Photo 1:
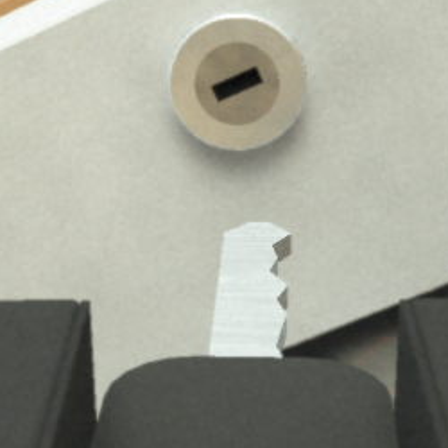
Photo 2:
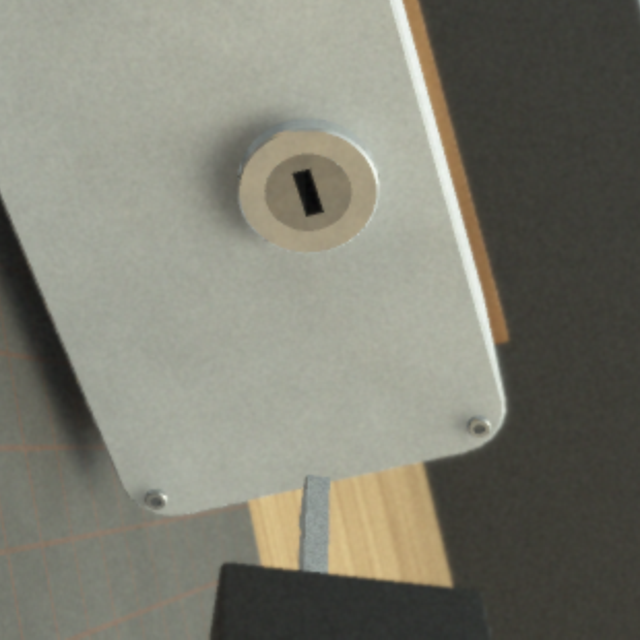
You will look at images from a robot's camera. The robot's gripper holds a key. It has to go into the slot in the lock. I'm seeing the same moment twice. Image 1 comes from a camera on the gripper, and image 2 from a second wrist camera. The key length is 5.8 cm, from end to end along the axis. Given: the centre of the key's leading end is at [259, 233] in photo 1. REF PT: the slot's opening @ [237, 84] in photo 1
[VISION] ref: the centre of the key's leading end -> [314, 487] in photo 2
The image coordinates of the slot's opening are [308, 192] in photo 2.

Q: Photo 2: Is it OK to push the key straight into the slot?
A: No. Twist the key 24.2° anticlockwise, as seen from its rear end. Shift the key 3.6 mm toward the viewer. Then slide it straight in.

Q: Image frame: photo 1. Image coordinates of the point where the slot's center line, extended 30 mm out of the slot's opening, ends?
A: [234, 140]

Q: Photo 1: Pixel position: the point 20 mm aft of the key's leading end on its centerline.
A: [254, 311]

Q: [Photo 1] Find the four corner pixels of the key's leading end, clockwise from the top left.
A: [249, 222], [269, 222], [269, 243], [249, 243]

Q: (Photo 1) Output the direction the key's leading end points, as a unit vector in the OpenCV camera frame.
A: [0.06, -0.46, 0.89]

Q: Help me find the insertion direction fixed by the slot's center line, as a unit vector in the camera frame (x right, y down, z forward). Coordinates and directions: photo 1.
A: [0.03, -0.43, 0.90]

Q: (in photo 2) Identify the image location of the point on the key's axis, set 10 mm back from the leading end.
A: [312, 541]

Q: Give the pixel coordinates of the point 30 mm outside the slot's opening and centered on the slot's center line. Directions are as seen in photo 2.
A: [309, 292]

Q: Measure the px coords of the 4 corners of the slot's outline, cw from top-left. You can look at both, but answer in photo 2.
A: [292, 173], [310, 168], [324, 212], [306, 216]

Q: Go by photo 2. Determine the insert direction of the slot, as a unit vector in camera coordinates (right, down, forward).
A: [0.03, -0.43, 0.90]

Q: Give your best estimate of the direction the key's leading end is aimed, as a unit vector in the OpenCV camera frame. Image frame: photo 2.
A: [0.06, -0.40, 0.91]

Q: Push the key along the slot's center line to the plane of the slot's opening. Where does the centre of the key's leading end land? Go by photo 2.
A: [310, 213]

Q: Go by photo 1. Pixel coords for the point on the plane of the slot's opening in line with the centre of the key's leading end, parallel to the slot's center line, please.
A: [259, 78]
